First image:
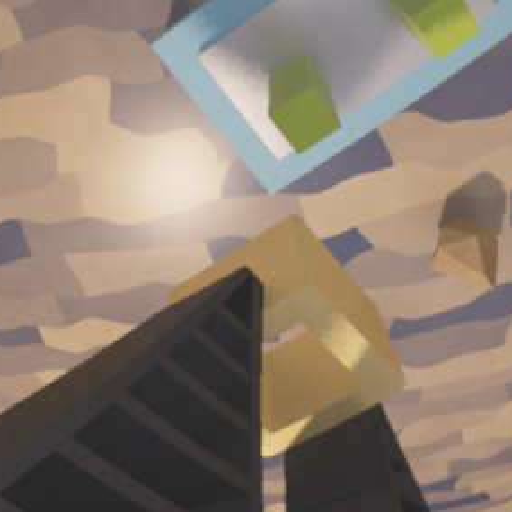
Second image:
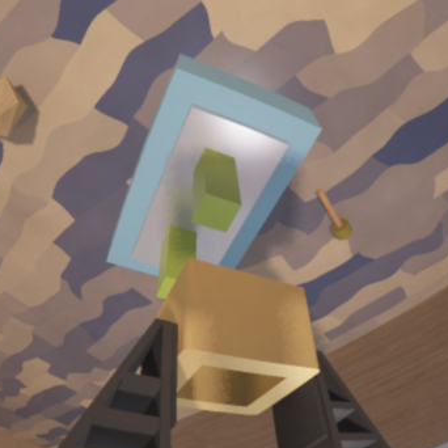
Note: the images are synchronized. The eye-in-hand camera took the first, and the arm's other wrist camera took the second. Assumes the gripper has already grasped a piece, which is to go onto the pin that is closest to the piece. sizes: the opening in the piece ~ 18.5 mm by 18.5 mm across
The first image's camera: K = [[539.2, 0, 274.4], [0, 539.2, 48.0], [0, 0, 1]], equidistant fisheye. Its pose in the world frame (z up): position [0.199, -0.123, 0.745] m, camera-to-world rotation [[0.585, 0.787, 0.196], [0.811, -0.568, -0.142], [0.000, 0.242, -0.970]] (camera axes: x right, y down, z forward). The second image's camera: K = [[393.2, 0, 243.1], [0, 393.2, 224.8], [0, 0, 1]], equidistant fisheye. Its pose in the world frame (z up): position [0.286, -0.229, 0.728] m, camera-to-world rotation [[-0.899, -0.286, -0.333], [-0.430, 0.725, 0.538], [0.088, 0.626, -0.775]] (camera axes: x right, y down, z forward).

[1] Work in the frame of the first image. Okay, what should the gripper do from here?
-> Swing the piece's rear end 4.1 deg left and 3.1 deg farther from the camera, pivoting on its leading end. Shift the piece 8.9 mm right and 13.0 mm closer to the camera. Then guide it straight on.
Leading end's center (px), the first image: x=275, y=304
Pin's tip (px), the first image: x=305, y=121
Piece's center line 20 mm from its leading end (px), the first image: x=284, y=378
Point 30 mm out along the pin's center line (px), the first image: x=312, y=172
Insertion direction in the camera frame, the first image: [0.00, -0.24, 0.97]
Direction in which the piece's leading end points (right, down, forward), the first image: [-0.07, -0.18, 0.98]
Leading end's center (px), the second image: x=224, y=307
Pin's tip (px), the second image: x=216, y=214
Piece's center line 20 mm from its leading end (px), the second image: x=227, y=383
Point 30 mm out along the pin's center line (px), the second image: x=219, y=270
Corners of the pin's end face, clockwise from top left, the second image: x=206, y=193, x=241, y=205, x=226, y=233, x=191, y=222
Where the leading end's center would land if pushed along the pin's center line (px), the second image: x=216, y=178
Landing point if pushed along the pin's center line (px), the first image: x=275, y=166
